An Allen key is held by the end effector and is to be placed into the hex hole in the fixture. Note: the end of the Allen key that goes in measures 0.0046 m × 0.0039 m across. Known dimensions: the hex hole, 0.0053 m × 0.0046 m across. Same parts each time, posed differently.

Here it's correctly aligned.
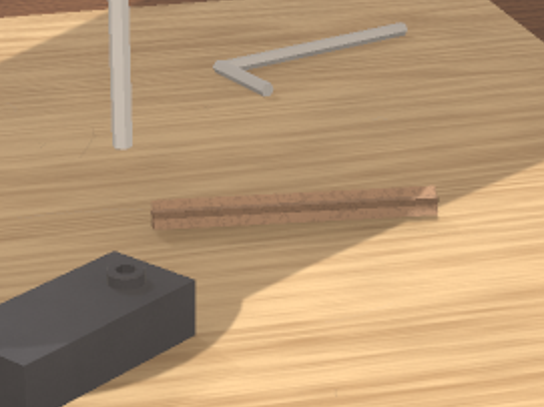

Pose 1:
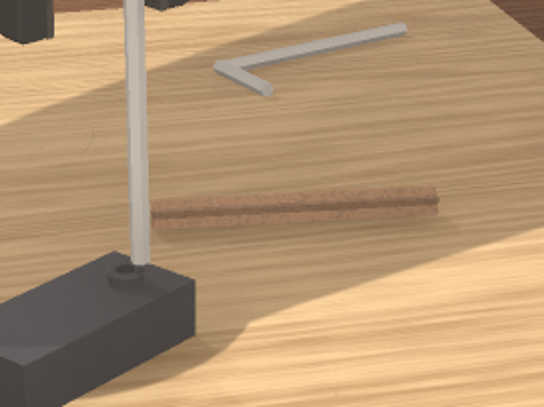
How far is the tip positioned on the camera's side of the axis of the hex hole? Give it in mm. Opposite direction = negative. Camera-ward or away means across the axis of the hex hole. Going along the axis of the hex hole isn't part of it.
-0.1
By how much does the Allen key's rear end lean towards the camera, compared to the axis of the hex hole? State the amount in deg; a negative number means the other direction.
0
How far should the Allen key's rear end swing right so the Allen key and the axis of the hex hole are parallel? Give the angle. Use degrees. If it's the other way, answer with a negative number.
0
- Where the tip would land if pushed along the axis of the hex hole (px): x=140, y=268

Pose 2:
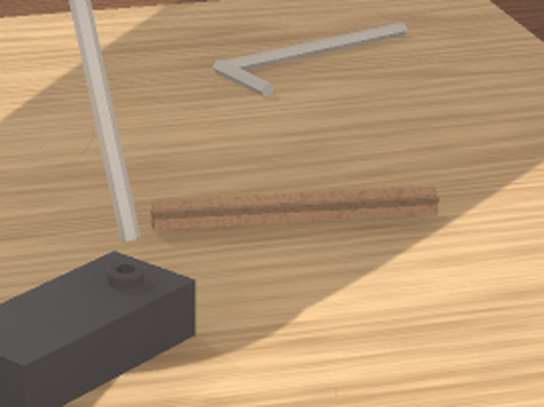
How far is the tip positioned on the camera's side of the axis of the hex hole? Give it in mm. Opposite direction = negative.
1.2
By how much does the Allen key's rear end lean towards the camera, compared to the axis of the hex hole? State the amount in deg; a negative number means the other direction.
-10
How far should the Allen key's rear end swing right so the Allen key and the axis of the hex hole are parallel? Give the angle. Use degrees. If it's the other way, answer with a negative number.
10
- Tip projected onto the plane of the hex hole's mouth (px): x=131, y=271

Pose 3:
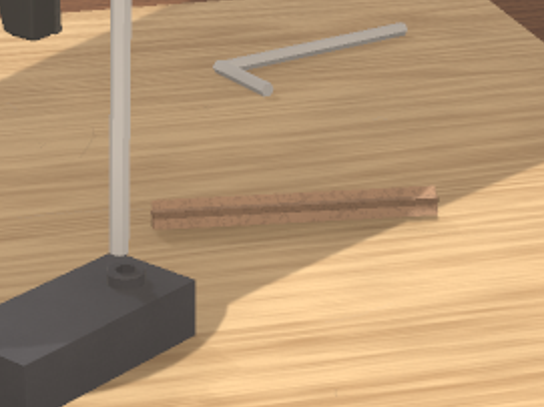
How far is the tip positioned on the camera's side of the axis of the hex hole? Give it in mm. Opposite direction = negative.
-2.1
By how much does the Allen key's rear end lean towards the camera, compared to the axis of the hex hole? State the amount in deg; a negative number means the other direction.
-2
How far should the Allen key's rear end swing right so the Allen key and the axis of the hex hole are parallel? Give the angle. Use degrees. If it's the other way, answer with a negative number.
-2
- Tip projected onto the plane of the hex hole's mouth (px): x=119, y=265

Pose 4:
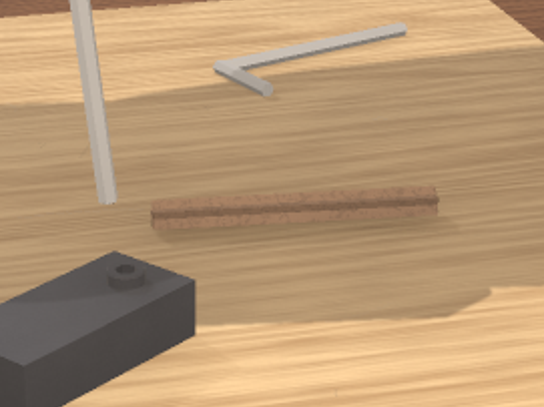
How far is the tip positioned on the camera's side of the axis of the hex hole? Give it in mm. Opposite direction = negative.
-3.1
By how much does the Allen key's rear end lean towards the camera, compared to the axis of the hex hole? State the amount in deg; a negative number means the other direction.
3
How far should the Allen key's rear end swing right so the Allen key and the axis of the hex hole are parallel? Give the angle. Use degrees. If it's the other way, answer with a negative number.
6
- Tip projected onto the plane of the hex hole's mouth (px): x=110, y=263

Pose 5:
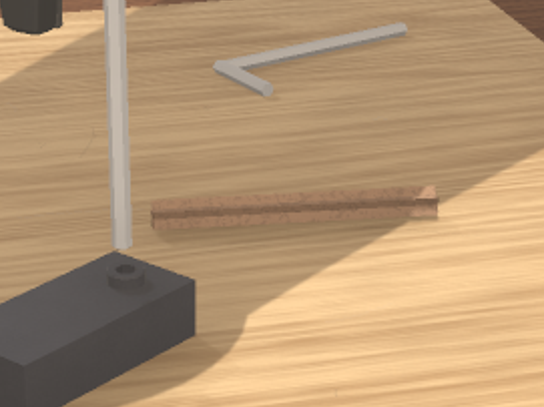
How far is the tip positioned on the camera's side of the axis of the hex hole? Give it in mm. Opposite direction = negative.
1.2
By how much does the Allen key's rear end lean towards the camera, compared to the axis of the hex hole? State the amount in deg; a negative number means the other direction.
1
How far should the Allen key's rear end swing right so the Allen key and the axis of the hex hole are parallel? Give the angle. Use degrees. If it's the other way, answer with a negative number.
0
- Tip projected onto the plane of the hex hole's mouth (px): x=122, y=271

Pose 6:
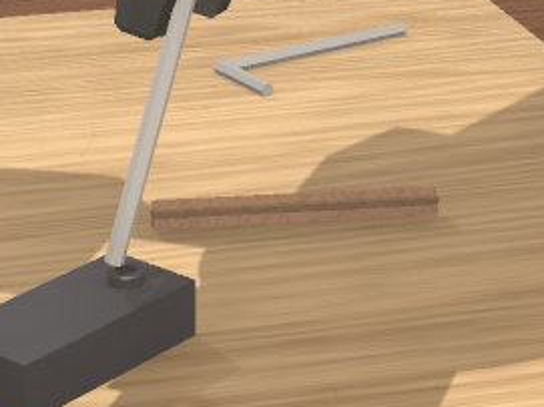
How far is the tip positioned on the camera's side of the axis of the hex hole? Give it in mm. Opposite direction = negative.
2.3
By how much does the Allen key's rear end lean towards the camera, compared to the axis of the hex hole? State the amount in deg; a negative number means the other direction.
-3
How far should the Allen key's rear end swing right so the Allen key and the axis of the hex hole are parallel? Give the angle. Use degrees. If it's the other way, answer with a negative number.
-16
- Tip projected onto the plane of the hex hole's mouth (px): x=114, y=273

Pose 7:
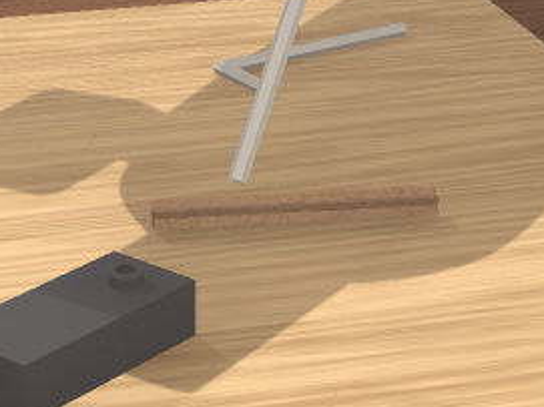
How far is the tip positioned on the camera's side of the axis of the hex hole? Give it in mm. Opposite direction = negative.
-13.7
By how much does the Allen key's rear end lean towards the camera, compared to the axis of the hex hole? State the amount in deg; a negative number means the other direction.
-24
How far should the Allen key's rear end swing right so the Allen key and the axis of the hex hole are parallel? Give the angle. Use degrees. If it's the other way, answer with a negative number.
-19
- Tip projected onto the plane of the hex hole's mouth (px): x=236, y=242
